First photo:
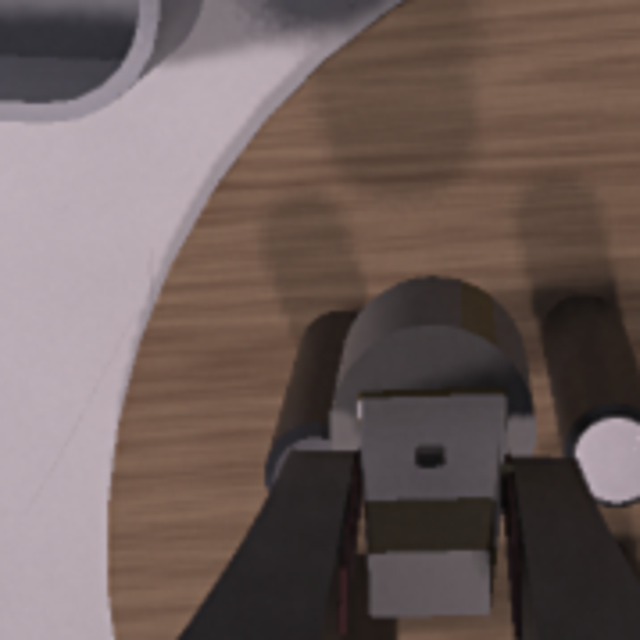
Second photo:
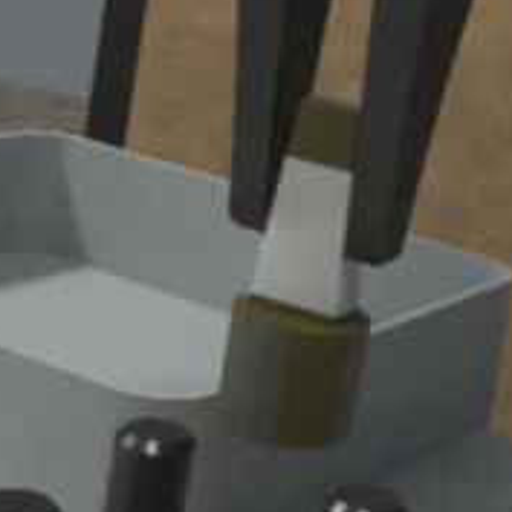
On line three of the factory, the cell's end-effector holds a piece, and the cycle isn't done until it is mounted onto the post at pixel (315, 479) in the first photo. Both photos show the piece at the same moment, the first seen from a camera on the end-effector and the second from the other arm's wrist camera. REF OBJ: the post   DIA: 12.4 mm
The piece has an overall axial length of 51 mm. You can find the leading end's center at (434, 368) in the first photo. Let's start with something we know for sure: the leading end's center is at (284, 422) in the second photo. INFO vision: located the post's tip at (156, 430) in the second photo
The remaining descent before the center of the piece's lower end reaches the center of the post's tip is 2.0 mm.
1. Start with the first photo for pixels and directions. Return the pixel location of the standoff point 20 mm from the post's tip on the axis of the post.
(299, 560)
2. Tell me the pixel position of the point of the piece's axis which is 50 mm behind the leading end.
(429, 577)
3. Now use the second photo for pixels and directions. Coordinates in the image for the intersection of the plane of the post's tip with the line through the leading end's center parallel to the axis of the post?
(282, 434)
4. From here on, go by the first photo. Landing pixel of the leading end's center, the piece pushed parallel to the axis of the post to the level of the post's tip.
(434, 362)
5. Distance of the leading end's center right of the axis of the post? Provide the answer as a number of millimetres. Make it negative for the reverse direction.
+12.3
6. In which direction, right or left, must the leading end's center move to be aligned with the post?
left
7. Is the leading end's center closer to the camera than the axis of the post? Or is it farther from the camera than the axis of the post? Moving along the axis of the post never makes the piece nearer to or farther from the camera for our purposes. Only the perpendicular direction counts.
closer
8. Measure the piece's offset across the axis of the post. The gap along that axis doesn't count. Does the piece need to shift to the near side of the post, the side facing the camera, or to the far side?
far
